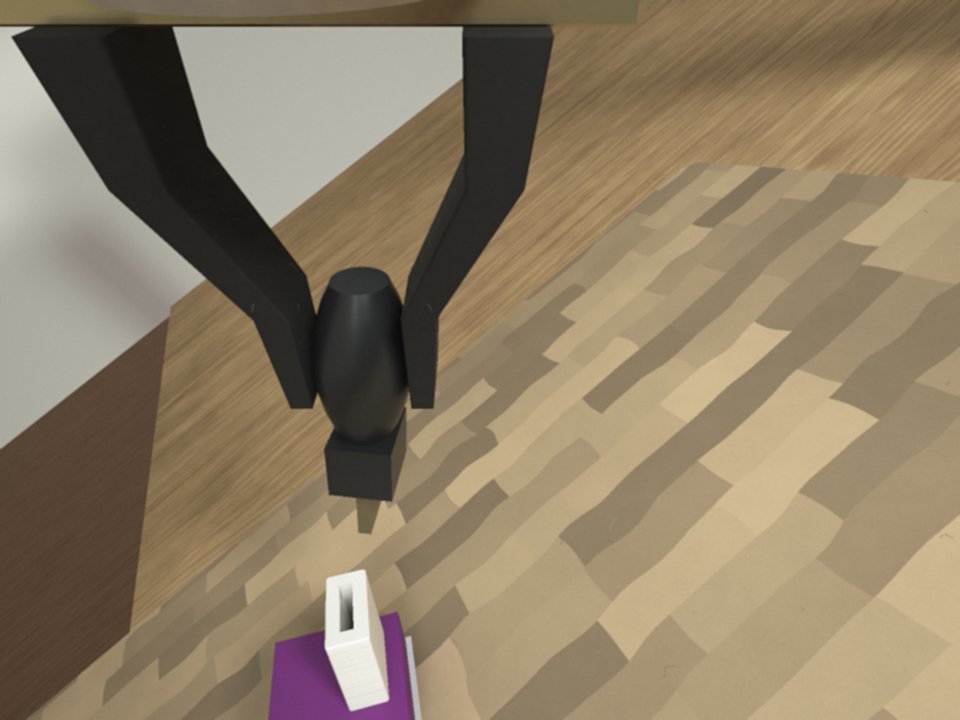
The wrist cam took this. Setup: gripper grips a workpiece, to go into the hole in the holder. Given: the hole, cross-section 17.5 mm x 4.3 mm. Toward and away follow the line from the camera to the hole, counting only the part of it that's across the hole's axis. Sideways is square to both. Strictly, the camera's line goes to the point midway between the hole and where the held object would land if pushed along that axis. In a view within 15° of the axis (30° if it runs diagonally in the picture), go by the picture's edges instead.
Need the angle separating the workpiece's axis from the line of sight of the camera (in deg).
43°
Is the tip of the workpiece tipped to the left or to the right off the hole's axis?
left
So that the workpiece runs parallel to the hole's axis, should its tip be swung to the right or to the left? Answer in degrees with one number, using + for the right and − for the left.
+8
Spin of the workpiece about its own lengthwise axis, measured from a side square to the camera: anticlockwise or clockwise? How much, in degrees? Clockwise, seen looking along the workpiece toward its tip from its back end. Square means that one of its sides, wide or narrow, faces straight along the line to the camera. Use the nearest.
clockwise, 16°
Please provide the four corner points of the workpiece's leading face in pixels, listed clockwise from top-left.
(372, 492), (383, 493), (371, 534), (359, 533)
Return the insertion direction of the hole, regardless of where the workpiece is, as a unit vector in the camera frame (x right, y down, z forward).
[0.09, 0.85, 0.52]
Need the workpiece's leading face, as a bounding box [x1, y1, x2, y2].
[359, 492, 383, 534]
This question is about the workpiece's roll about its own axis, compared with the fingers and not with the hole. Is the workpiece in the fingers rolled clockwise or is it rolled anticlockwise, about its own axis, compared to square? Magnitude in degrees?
clockwise, 4°
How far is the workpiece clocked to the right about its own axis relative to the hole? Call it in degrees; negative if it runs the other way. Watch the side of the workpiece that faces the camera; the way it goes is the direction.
-17
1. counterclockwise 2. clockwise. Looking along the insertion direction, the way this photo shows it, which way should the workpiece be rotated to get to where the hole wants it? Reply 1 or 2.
1
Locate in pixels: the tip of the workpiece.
(371, 512)
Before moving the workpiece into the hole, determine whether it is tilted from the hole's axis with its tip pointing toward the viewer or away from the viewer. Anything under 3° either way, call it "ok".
away
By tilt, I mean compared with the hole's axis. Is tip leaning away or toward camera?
away
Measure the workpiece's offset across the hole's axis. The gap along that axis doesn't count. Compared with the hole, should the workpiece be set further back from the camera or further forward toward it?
Further forward
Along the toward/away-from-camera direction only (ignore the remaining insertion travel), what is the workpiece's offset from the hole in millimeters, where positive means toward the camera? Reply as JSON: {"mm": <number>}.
{"mm": -3}
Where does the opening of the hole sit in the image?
(346, 606)
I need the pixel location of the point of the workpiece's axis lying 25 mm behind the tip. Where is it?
(368, 449)
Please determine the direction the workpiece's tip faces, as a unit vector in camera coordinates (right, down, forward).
[-0.07, 0.84, 0.54]
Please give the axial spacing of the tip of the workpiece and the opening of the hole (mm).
31 mm
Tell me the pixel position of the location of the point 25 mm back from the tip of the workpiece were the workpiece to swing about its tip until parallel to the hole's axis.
(354, 448)
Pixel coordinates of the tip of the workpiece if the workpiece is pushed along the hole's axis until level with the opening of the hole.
(389, 579)
